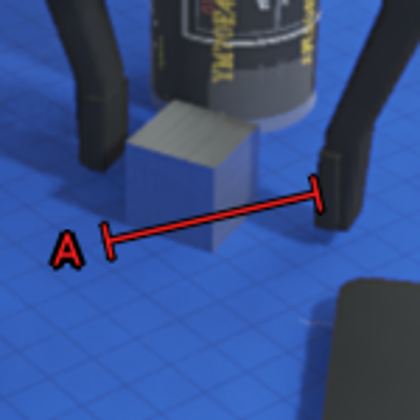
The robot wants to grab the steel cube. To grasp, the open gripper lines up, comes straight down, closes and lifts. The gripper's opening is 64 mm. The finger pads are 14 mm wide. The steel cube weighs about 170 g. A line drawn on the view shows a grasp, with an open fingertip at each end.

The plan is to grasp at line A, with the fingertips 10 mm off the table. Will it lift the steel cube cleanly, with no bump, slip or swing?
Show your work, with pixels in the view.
Open fingertips: [107, 241] and [316, 193]
Way in: clear.
The fingers overlap it by 18 mm from their tips.
They meet a corner or a slope.
That's too steep for friction to hold.
Answer: No
